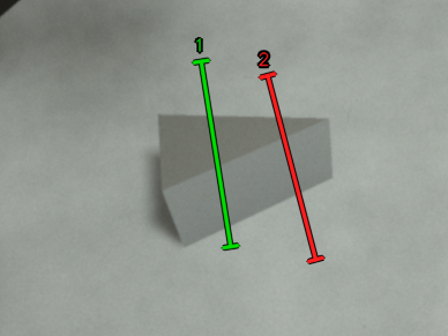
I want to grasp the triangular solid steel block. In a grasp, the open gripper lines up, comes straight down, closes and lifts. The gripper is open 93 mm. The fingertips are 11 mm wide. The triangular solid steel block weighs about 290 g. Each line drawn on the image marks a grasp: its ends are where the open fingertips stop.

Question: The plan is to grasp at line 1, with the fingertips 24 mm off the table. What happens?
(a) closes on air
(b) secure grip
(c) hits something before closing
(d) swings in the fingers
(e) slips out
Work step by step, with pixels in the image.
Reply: Open fingertips: (201, 61) and (230, 246)
Way in: clear.
The fingers overlap it by 11 mm from their tips.
Width at the pads: 28 mm
Once gripped, the pads press on it about 15° from head-on.
Weight: about 290 g
Center of mass: (225, 170), 2 mm horizontally from the middle of where it's gripped
The pads can hold that.
Answer: b
